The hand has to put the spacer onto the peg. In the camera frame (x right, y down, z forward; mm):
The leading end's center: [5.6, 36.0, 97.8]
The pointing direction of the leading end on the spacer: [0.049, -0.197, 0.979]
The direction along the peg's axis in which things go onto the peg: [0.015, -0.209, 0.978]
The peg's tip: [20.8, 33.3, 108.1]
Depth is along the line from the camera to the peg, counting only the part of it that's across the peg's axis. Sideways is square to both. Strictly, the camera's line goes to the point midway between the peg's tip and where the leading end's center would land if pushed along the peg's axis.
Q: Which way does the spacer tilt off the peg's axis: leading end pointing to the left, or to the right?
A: Right
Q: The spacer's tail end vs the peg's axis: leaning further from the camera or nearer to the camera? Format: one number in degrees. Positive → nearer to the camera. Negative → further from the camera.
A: 1
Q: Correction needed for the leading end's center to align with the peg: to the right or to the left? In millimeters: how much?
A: Right, 14.8 mm
